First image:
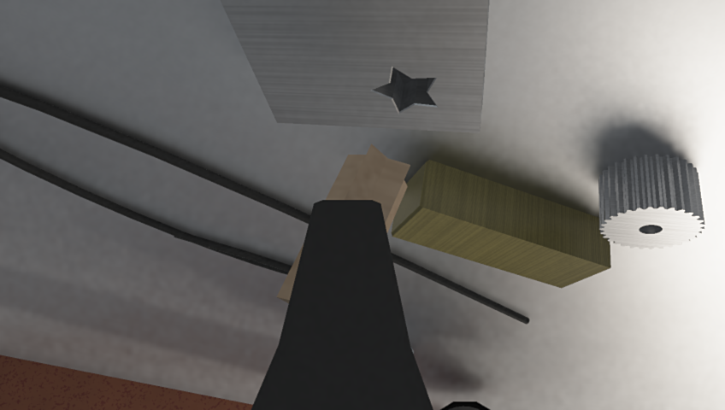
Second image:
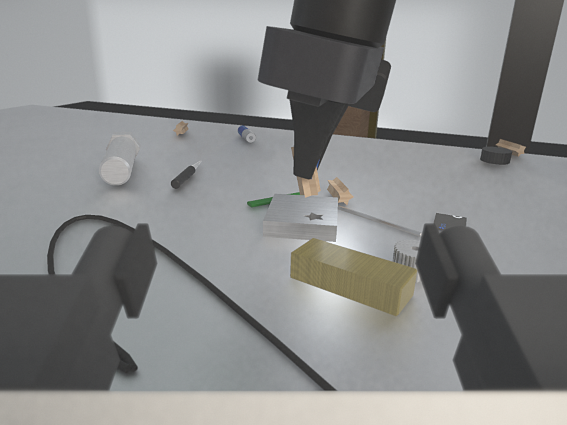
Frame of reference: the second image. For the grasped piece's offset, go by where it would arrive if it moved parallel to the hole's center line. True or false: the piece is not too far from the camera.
True
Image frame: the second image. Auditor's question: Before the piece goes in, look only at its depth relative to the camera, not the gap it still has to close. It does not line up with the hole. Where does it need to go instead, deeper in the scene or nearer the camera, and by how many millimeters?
Deeper in the scene, 2.9 mm
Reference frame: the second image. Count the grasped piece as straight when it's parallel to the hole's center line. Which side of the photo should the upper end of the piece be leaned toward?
The right.
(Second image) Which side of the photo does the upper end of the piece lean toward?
The left.
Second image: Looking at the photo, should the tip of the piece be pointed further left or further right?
It should be pointed further left.
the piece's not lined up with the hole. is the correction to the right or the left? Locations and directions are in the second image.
to the right
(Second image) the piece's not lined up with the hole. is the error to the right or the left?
to the left
